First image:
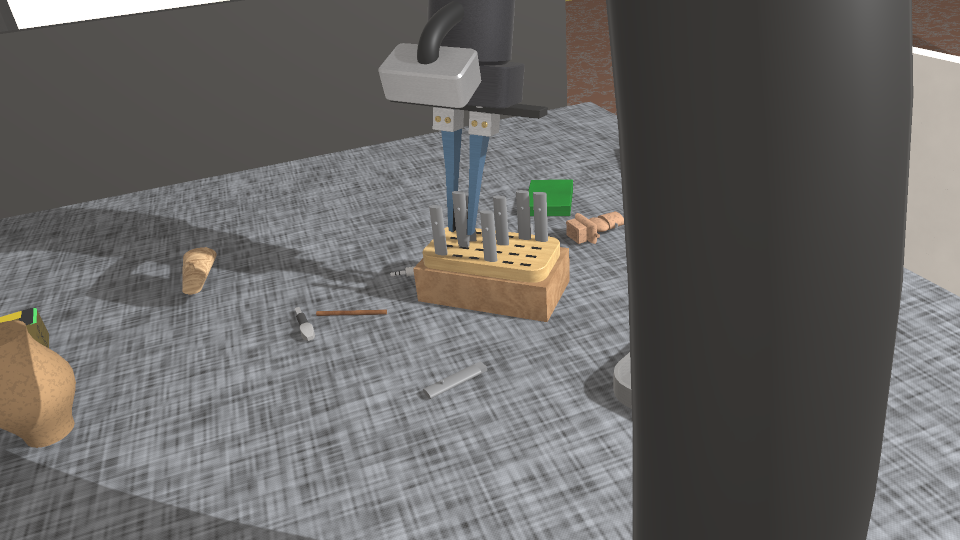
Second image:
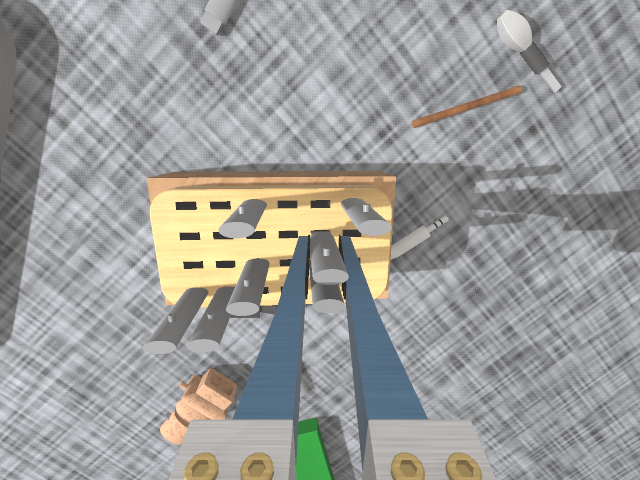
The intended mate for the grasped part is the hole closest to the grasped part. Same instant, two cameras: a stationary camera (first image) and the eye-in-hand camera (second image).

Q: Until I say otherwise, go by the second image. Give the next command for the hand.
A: It's lined up and straight, so slide it straight in.
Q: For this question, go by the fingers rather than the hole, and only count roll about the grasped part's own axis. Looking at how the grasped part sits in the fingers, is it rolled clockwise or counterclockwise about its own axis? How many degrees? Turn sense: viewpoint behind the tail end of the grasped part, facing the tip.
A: 0°
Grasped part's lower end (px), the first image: (464, 245)
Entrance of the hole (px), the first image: (464, 247)
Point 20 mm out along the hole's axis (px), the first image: (461, 225)
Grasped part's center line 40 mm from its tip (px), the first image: (459, 201)
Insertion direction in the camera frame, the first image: [0.09, 0.86, 0.51]
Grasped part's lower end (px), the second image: (320, 234)
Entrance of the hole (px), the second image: (320, 233)
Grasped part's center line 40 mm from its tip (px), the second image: (328, 268)
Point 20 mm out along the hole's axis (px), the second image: (323, 247)
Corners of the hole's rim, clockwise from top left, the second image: (310, 230), (330, 229), (330, 237), (310, 237)
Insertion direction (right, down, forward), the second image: [-0.07, -0.29, 0.96]
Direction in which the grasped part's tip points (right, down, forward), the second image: [-0.06, -0.28, 0.96]
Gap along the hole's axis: 1.7 mm
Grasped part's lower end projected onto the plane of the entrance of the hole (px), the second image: (320, 233)
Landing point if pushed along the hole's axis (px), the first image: (464, 247)
